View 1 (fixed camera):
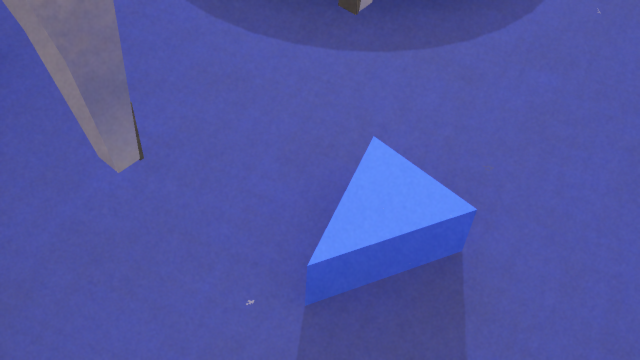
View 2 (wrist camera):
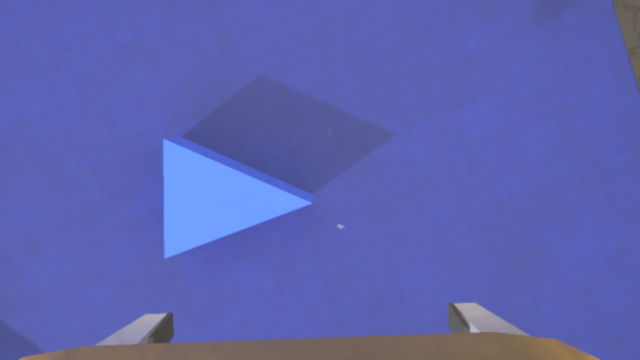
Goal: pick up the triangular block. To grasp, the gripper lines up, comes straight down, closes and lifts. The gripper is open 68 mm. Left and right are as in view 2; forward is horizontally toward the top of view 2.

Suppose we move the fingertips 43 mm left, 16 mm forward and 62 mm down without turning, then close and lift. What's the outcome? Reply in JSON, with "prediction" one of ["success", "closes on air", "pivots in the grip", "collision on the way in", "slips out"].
{"prediction": "collision on the way in"}
